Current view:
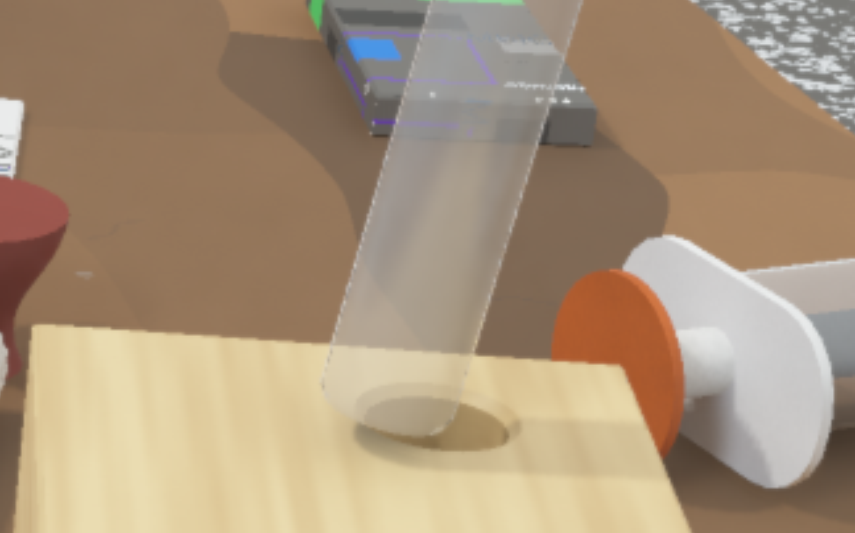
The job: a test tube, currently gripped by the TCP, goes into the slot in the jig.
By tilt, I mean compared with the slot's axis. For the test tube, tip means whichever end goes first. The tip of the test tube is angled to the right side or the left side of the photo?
It is angled to the left side.
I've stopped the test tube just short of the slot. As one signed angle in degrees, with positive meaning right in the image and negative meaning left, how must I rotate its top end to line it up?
-8°
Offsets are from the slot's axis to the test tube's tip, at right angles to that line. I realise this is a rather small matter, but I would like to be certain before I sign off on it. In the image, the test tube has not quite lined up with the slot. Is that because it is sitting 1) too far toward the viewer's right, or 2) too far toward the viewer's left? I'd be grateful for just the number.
2
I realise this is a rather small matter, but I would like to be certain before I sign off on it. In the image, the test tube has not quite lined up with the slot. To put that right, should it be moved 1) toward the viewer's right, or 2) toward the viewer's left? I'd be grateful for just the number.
1
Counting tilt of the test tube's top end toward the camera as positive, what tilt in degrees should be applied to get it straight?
3°
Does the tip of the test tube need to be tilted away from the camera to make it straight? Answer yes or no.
yes
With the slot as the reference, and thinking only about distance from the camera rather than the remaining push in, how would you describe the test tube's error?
Closer to the camera than the target
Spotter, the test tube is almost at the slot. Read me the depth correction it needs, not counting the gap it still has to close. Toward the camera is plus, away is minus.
-6.3 mm
